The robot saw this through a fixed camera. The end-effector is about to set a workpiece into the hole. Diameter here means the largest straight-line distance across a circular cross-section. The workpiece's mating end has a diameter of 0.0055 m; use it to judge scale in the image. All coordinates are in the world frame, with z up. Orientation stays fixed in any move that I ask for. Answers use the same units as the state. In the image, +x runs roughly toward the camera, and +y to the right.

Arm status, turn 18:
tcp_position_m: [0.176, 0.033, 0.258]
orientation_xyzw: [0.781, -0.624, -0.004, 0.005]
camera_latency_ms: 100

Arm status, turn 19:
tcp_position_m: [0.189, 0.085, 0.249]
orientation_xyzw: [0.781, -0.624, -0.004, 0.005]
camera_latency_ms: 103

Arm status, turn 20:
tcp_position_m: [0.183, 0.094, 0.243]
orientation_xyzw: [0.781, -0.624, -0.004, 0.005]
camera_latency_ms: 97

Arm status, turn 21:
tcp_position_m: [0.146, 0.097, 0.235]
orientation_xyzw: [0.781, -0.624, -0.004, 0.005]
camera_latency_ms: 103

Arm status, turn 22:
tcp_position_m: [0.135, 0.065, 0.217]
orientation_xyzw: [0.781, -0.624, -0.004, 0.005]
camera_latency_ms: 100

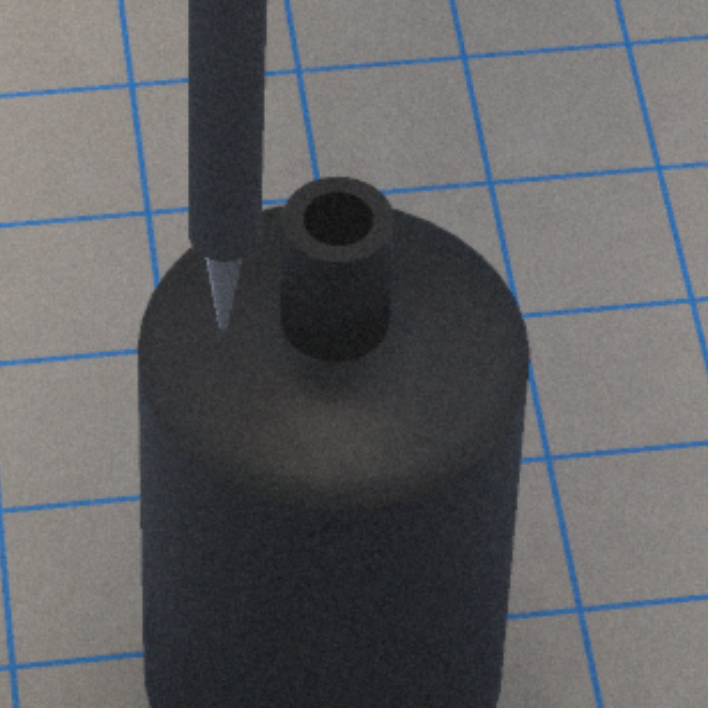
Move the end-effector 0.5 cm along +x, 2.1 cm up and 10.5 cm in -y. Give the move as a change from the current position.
[0.005, -0.105, 0.021]

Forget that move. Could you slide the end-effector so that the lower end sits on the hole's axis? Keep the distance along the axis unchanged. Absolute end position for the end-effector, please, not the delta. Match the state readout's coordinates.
[0.097, 0.074, 0.217]

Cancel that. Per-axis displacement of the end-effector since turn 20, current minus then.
[-0.048, -0.029, -0.026]
